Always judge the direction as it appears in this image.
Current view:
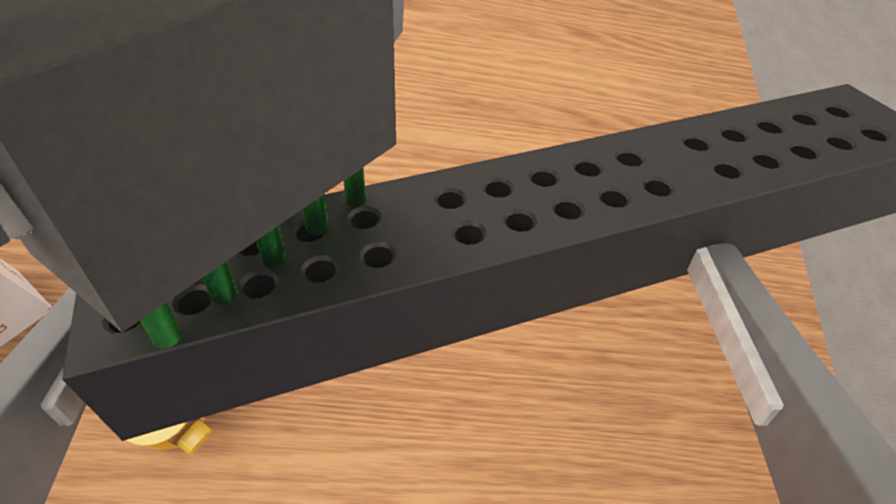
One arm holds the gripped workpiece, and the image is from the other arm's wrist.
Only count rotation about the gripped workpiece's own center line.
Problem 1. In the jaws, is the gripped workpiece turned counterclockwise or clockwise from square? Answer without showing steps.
Counterclockwise
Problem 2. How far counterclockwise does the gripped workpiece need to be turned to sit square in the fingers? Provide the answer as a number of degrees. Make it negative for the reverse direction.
-2
